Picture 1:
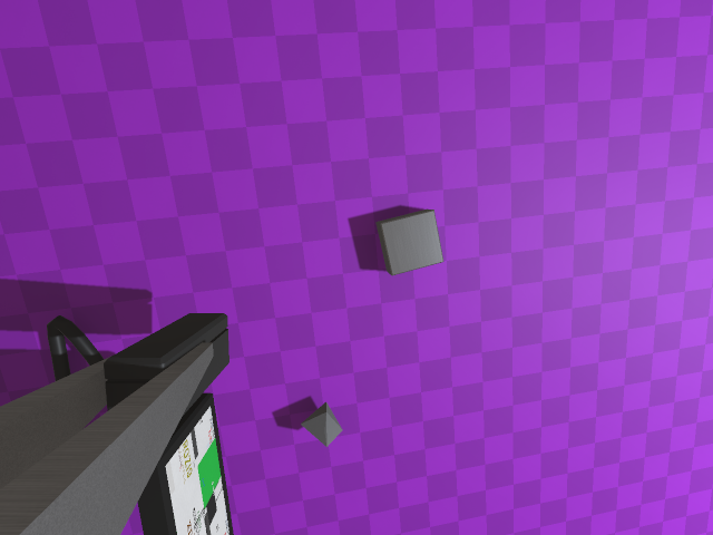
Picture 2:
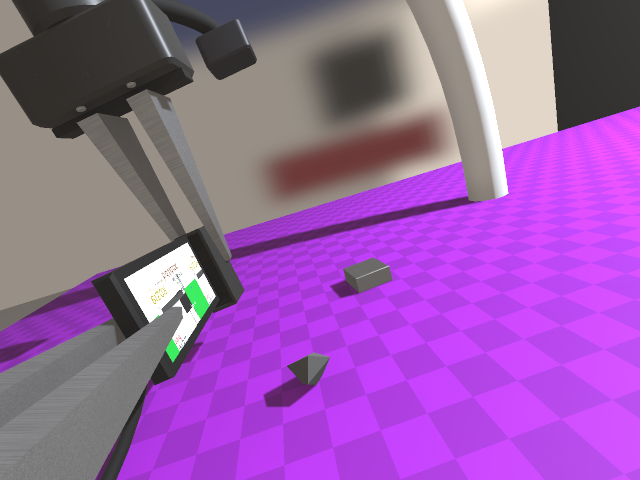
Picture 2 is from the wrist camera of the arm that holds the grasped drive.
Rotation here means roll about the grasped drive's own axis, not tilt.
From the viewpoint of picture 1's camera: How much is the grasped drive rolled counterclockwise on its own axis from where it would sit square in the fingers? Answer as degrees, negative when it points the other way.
-23
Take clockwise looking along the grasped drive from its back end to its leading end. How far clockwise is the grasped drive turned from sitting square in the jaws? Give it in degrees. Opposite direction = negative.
-23
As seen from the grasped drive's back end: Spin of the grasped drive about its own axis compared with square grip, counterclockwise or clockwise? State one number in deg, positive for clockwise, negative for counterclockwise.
-23
